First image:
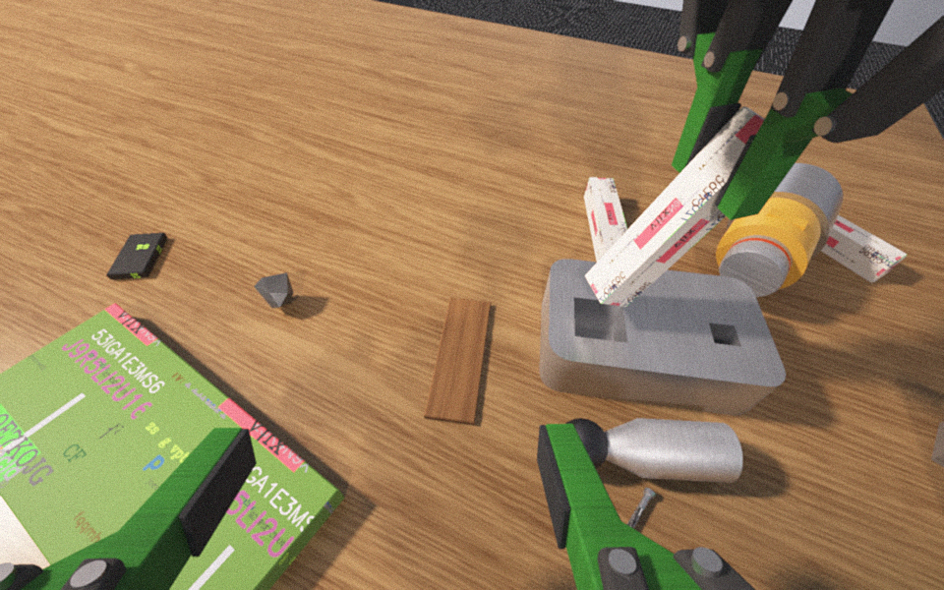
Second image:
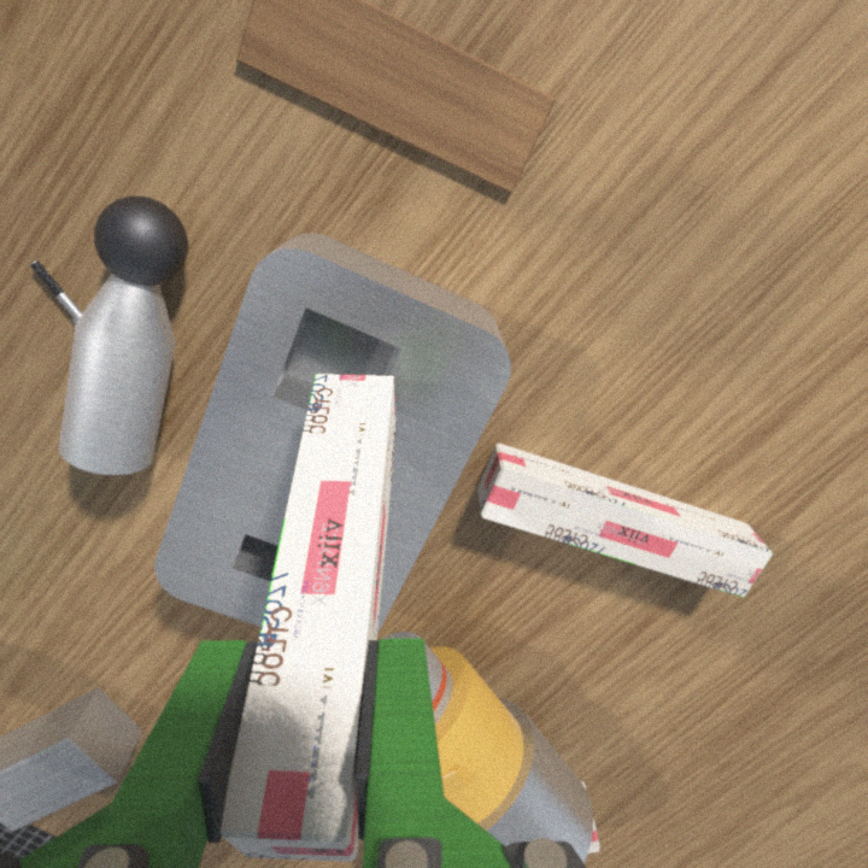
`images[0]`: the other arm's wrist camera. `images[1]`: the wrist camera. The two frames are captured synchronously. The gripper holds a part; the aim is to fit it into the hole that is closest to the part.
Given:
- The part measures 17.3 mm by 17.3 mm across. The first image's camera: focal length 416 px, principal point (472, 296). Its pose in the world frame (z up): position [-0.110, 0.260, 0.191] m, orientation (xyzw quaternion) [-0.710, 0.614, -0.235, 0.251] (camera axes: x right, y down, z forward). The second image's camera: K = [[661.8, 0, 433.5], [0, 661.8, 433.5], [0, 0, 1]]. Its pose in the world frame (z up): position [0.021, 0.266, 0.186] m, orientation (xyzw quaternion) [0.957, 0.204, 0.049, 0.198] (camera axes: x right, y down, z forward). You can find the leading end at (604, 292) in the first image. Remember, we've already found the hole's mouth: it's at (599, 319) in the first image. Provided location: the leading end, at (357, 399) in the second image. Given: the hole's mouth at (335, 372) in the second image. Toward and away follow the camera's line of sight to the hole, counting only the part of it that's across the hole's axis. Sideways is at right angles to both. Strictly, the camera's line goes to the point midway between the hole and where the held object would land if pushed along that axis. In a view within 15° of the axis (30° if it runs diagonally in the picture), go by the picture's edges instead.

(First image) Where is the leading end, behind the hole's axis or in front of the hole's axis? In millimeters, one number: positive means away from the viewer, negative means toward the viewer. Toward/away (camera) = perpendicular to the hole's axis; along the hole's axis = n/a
+6.5
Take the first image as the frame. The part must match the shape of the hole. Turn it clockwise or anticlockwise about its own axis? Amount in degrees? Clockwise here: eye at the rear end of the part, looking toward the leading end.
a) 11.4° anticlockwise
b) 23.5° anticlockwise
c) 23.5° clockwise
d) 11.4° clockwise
c
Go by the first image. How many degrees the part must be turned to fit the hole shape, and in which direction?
23.5° clockwise
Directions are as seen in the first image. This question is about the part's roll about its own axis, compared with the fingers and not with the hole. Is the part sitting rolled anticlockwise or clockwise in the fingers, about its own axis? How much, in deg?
Anticlockwise, 1.0°
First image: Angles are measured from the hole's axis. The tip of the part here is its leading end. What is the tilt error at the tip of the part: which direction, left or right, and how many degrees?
Left, 19.9°
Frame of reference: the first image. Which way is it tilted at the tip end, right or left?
left
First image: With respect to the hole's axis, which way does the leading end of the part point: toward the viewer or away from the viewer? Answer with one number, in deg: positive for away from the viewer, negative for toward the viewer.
-16.7
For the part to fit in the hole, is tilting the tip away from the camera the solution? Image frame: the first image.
Yes
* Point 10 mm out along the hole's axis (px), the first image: (605, 306)
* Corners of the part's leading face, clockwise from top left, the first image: (585, 277), (608, 281), (623, 306), (600, 303)
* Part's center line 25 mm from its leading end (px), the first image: (641, 255)
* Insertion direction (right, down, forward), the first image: [-0.03, 0.65, 0.76]
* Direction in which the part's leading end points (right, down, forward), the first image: [-0.45, 0.64, 0.63]
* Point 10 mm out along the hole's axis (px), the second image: (330, 386)
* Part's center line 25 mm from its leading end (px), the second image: (345, 487)
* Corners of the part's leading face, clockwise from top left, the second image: (319, 374), (390, 376), (393, 423), (327, 421)
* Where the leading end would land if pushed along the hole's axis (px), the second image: (362, 382)
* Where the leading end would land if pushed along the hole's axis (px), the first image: (598, 308)
